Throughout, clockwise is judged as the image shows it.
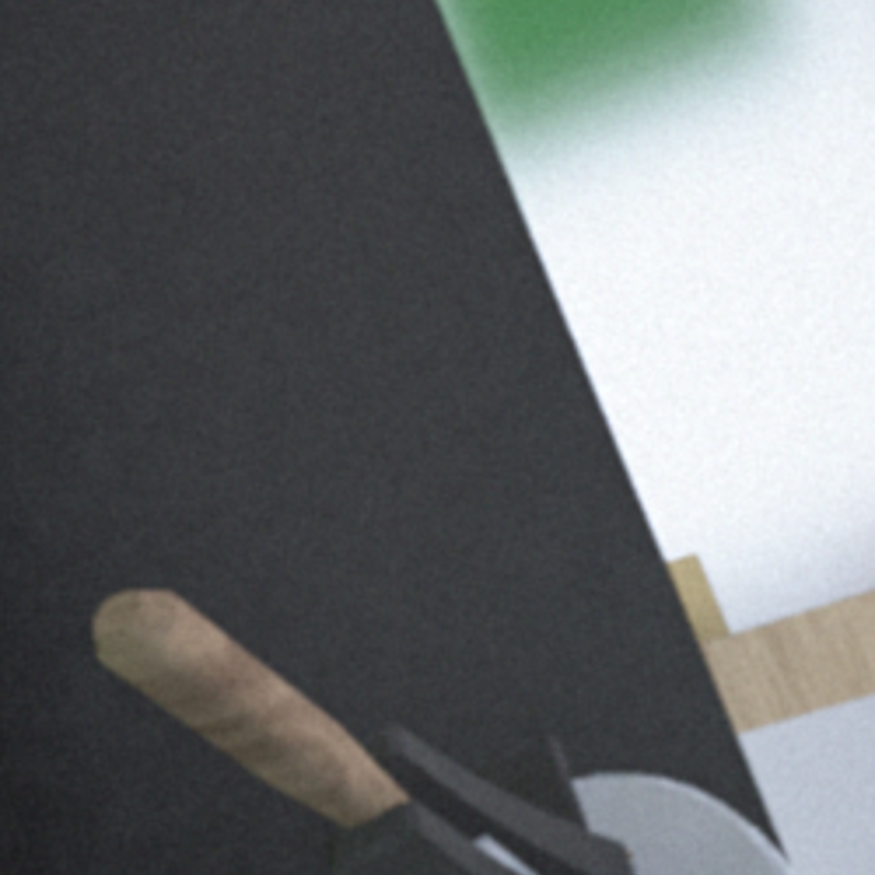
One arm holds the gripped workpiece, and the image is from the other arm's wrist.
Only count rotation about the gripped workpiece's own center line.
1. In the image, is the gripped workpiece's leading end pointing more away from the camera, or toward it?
toward
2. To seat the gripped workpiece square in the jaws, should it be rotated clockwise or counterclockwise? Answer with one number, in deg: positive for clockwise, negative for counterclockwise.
-19
